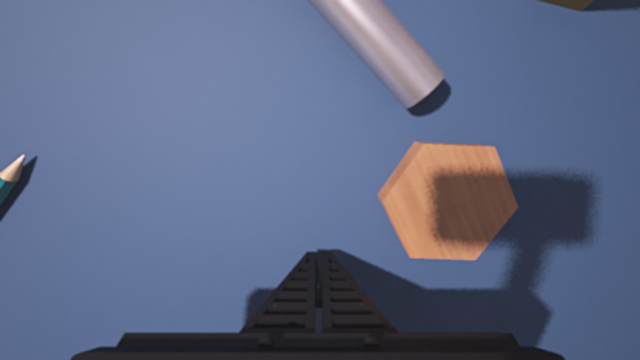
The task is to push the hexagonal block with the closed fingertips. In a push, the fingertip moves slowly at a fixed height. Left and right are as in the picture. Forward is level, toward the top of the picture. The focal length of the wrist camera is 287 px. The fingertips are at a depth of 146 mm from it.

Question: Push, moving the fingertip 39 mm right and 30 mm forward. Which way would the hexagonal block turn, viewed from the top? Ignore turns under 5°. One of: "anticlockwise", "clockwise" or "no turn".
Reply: clockwise
